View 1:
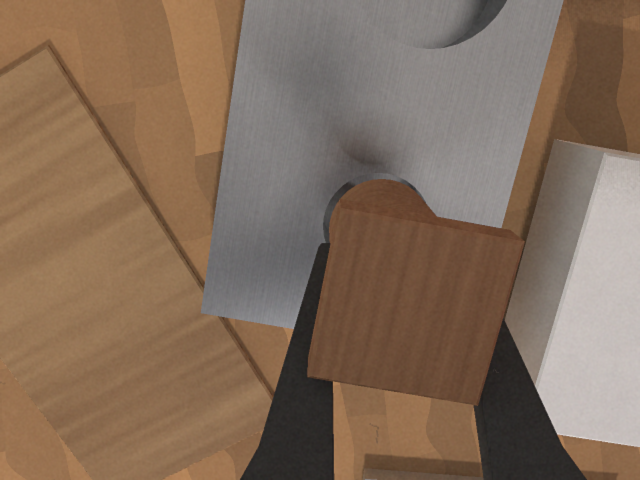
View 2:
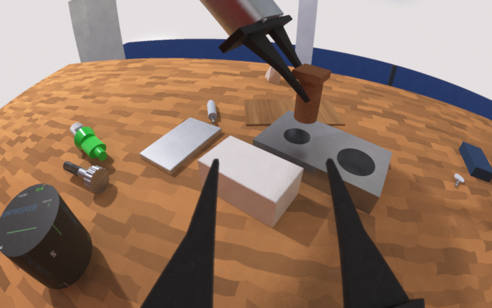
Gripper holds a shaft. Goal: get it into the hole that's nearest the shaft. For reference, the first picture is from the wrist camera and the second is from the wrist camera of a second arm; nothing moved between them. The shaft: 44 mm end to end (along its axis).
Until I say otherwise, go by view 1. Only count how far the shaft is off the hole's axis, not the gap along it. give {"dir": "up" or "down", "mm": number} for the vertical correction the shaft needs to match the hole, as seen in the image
{"dir": "down", "mm": 4.4}

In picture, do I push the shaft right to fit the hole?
Yes

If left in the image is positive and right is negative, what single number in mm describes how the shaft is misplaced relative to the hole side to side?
+1.3 mm

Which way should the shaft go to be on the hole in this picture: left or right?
right
